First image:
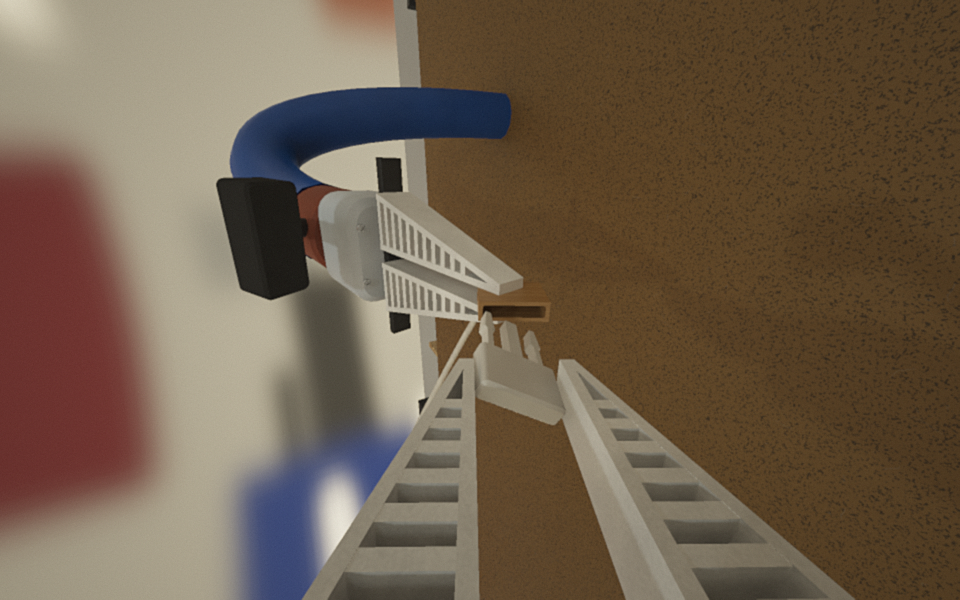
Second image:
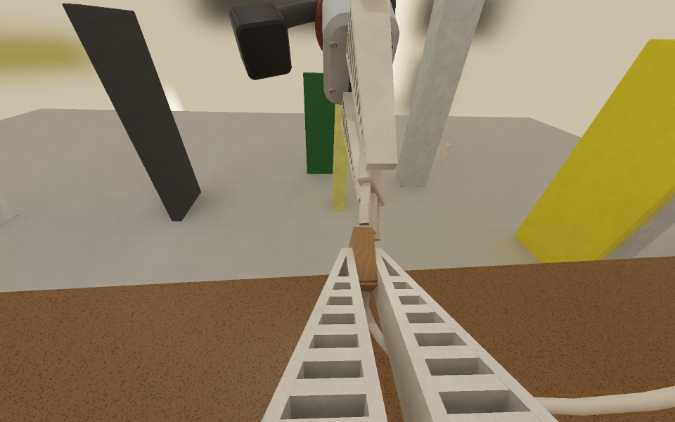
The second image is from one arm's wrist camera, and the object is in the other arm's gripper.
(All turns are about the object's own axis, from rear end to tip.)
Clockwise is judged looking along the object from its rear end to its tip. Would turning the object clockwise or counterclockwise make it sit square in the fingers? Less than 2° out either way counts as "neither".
Counterclockwise

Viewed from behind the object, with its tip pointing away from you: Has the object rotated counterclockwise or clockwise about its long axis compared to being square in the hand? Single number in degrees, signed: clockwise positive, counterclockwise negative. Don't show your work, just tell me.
26

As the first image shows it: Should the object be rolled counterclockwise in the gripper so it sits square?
Yes

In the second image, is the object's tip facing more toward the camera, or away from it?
Toward
